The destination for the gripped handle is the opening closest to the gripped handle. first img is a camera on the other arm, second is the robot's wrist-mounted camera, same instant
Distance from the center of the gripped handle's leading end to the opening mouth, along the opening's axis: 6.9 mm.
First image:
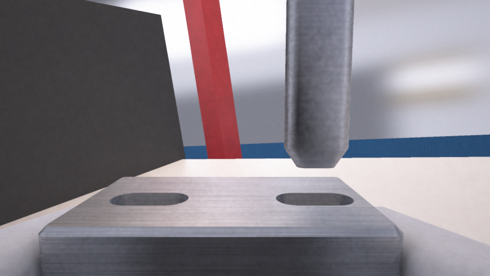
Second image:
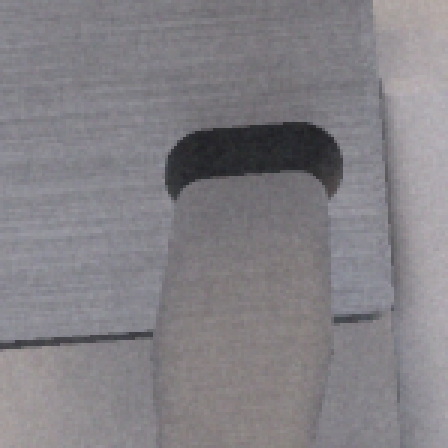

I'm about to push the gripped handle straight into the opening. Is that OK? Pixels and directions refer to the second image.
Yes. It's lined up and straight, so slide it straight in.
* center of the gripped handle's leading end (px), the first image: (315, 166)
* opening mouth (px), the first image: (314, 198)
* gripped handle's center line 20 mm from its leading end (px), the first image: (318, 67)
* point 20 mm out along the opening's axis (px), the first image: (317, 102)
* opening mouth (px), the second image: (253, 171)
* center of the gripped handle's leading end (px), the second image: (252, 192)
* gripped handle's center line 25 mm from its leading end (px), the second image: (246, 282)
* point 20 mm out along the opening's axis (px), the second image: (249, 237)
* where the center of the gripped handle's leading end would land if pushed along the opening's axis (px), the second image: (253, 171)
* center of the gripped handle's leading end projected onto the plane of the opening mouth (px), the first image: (314, 198)

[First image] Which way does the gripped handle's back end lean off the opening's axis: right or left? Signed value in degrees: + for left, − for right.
0

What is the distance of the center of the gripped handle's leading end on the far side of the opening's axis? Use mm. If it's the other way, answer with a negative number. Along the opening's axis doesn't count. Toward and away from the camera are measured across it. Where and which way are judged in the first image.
0

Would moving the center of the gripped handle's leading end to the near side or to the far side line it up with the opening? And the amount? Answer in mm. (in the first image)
0 mm
